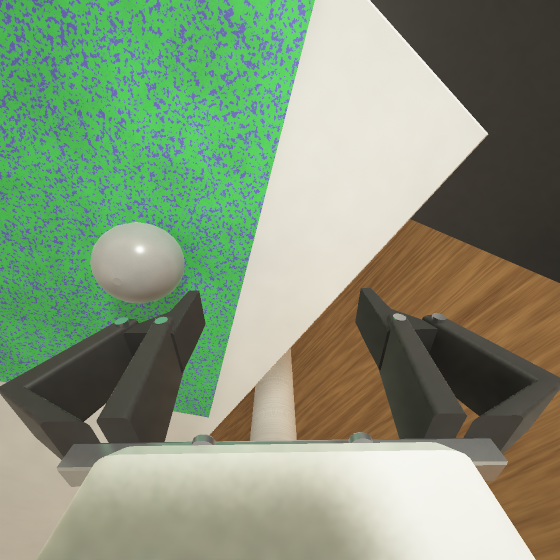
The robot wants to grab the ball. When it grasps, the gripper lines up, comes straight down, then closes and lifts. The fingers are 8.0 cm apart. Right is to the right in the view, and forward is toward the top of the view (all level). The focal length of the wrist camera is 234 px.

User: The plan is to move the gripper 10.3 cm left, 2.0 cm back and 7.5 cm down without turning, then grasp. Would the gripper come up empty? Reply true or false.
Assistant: false

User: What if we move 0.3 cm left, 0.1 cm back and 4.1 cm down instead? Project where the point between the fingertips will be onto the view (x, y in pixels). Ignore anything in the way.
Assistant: (274, 274)

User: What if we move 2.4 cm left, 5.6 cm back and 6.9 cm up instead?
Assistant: (215, 543)

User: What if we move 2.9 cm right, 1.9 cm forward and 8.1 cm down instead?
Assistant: (316, 230)

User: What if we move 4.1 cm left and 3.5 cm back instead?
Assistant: (209, 357)
